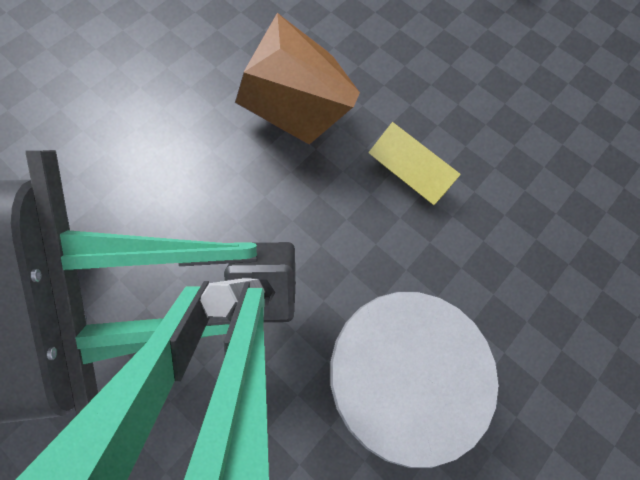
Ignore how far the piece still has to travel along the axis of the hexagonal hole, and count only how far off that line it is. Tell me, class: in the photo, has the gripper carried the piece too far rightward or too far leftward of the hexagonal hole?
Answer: It has carried it too far leftward.
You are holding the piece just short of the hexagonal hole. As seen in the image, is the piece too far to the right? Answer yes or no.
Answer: No
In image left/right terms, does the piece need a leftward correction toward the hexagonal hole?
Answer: No
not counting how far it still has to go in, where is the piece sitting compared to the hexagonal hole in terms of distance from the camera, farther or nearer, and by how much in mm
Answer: nearer, 2.8 mm
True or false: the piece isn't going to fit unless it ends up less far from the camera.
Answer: False
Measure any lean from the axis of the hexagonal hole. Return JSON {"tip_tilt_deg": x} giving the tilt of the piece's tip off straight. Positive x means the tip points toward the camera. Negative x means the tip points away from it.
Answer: {"tip_tilt_deg": -15}
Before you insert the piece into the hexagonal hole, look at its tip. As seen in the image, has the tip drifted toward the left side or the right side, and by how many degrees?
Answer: The right side, 10 degrees
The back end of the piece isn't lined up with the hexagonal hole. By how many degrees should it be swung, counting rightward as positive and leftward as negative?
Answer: +10°
